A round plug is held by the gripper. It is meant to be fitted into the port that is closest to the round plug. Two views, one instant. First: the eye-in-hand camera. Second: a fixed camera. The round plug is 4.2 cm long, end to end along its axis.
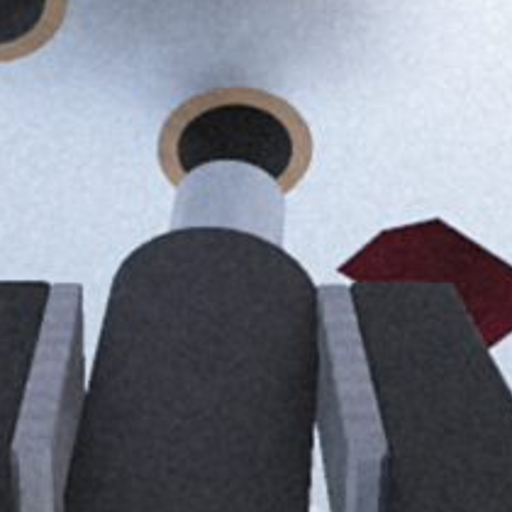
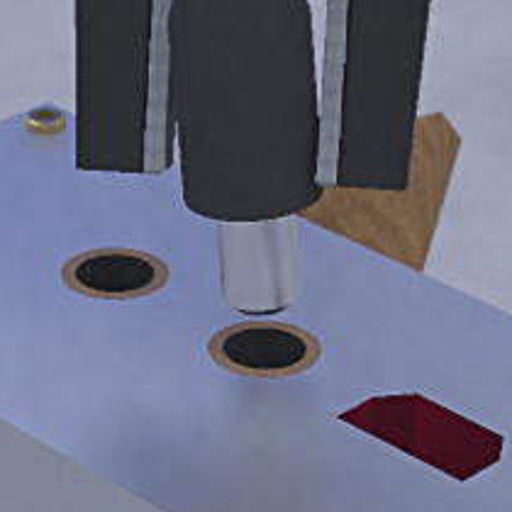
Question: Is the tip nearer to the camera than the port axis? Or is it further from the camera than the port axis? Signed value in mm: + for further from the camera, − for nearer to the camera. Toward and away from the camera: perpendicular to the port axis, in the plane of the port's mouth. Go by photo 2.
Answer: 0
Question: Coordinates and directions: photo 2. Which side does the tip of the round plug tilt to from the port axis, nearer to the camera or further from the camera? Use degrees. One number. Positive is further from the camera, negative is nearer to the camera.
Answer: -3
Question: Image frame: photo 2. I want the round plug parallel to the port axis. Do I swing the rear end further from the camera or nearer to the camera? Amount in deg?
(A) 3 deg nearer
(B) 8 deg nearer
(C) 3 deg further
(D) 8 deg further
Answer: A
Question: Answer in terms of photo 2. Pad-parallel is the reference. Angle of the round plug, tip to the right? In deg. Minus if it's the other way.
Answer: 6
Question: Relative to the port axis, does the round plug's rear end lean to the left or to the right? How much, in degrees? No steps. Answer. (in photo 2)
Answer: 6 deg left
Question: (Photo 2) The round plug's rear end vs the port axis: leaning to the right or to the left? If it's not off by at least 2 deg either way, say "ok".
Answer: left
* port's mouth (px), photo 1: [234, 149]
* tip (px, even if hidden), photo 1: [231, 196]
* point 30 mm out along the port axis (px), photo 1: [241, 419]
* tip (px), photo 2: [262, 304]
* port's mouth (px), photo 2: [264, 348]
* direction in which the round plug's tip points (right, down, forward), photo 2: [0.08, 0.90, 0.43]
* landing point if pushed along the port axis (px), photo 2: [261, 348]
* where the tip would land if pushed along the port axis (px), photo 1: [230, 150]
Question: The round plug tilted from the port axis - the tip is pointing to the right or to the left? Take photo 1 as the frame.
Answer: right
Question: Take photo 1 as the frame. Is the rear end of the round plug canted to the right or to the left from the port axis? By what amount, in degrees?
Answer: 6 deg left
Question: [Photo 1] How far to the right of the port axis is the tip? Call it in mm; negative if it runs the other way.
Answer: 0
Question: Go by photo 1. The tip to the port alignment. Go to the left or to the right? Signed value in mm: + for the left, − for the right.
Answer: 0
